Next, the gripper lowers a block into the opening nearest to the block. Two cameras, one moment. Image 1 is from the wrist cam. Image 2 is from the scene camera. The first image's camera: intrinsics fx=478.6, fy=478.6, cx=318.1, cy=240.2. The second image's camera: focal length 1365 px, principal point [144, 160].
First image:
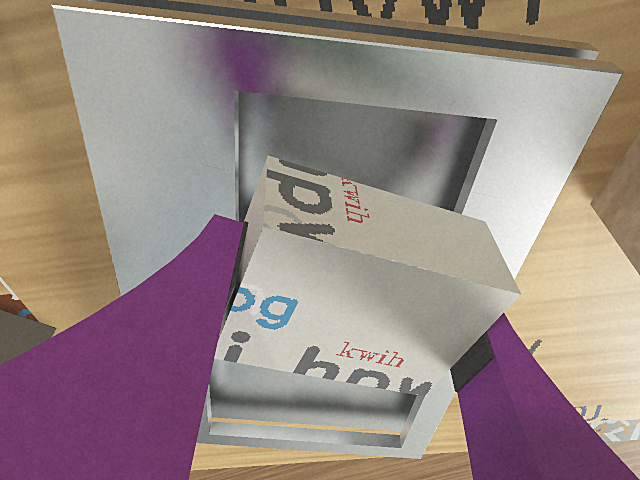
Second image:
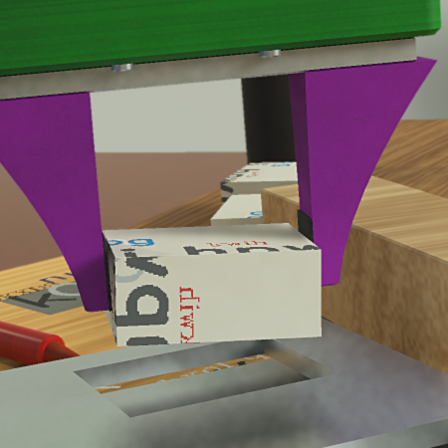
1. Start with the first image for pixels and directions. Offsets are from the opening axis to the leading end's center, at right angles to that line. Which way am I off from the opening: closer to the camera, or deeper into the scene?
Deeper into the scene.
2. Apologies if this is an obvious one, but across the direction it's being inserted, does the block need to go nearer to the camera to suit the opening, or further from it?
nearer
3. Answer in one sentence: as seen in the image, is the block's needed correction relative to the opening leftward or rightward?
Its needed correction is rightward.
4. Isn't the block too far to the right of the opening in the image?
No
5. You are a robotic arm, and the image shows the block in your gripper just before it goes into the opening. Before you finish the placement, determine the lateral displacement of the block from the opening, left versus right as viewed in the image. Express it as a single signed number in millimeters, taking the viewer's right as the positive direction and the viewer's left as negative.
-2 mm
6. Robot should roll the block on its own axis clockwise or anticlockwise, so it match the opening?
anticlockwise
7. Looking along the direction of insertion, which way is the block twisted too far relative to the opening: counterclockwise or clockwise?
clockwise
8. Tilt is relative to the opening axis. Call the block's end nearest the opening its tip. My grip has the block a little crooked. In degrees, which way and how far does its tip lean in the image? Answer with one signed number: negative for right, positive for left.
4°
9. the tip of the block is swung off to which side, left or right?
left
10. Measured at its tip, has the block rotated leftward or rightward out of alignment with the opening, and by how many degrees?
Leftward, 4°
